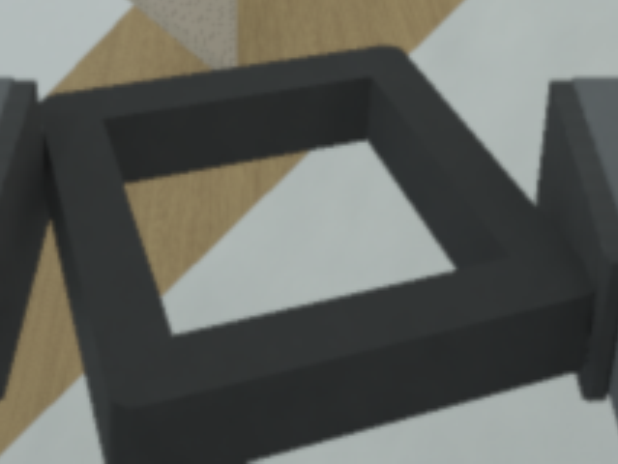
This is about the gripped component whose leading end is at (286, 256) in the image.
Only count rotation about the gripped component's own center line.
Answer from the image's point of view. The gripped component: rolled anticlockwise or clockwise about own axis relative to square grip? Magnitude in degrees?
Anticlockwise, 20 degrees
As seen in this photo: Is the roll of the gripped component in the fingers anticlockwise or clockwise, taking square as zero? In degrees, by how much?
Anticlockwise, 20 degrees
